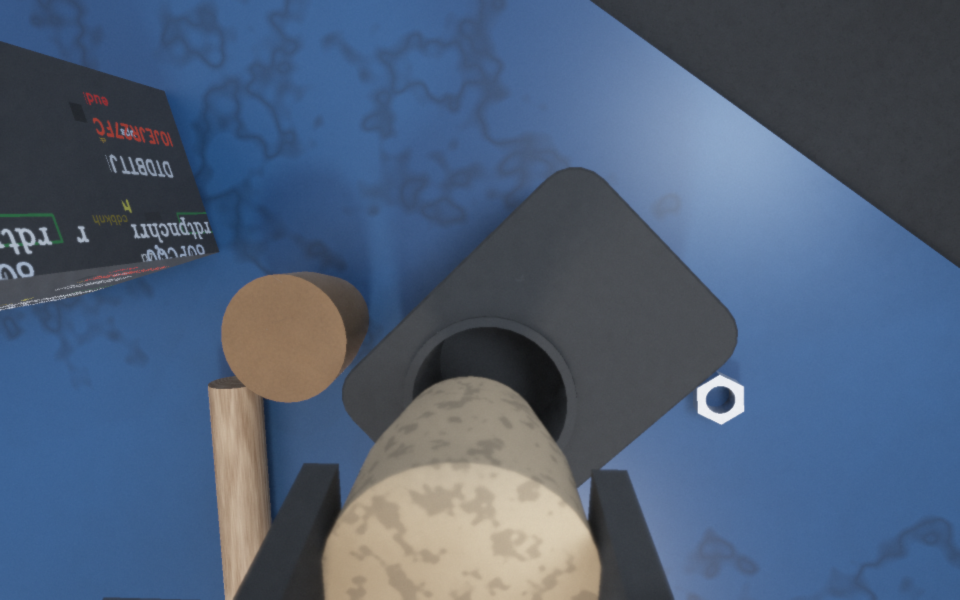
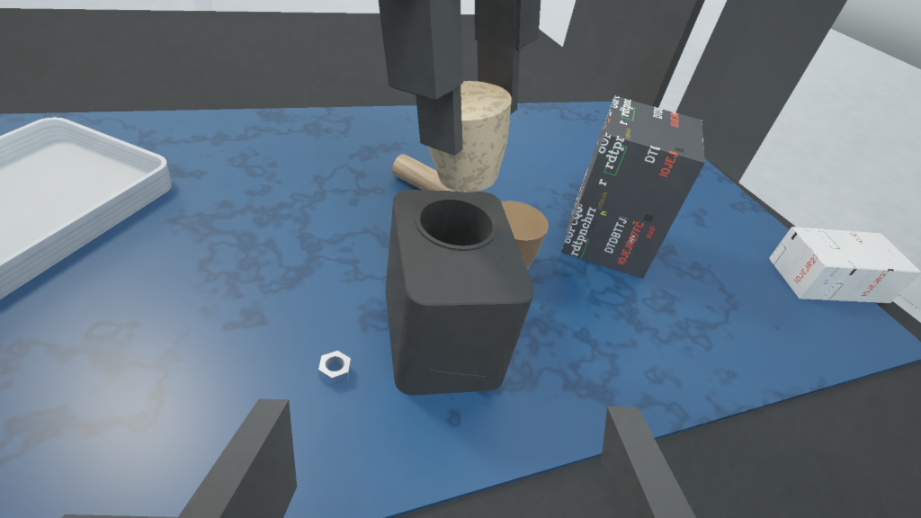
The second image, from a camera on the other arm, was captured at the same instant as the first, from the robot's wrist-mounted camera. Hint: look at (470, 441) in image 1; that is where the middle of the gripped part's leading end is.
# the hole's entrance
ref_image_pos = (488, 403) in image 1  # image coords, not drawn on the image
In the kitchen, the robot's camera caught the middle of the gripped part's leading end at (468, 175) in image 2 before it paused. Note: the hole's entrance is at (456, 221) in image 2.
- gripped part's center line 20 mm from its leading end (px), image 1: (465, 514)
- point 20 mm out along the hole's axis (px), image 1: (477, 437)
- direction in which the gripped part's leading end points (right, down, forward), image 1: [0.02, -0.30, 0.95]
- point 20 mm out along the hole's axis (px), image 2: (463, 184)
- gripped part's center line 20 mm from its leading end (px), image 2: (467, 132)
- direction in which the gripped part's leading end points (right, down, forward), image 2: [0.03, 0.75, 0.66]
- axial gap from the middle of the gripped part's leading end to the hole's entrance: 0.0248 m
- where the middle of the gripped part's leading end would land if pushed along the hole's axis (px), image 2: (459, 221)
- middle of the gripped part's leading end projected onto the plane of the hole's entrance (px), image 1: (485, 398)
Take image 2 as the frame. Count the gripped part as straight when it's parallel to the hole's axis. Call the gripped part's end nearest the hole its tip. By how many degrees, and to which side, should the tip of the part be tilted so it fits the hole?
11° to the left
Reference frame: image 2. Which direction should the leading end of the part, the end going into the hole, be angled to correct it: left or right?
left
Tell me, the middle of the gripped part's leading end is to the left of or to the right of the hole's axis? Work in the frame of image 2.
right
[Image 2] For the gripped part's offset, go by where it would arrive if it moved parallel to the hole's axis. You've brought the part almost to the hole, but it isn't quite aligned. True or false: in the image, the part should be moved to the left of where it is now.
True
